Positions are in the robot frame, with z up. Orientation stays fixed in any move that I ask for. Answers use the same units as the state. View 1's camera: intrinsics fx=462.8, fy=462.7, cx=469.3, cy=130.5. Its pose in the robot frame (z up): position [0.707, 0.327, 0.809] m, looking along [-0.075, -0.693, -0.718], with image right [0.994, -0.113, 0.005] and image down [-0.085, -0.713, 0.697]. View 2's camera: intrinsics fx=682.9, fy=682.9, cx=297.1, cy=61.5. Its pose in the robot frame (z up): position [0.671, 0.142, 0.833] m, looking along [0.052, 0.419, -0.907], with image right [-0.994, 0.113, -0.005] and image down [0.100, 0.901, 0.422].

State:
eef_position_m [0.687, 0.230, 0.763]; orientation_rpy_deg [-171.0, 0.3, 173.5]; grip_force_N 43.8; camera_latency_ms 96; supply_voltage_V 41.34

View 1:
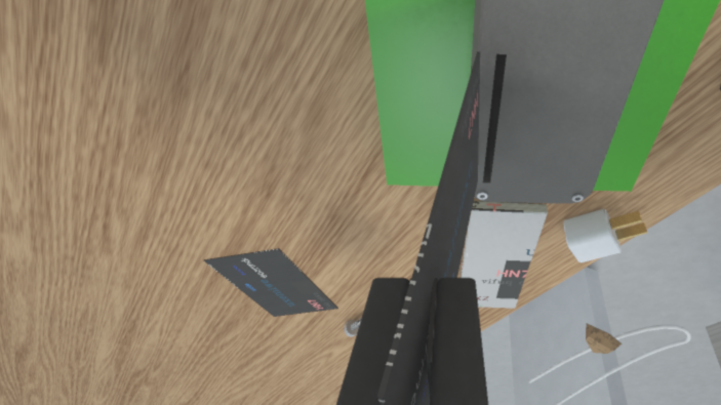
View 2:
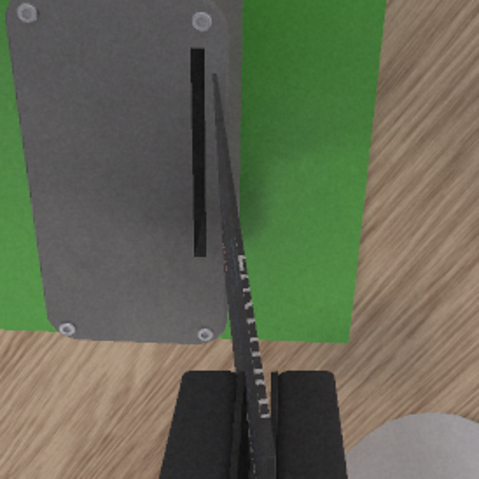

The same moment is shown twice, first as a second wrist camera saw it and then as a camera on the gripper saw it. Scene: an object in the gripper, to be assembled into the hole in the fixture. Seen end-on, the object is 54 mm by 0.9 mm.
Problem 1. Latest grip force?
43.8 N
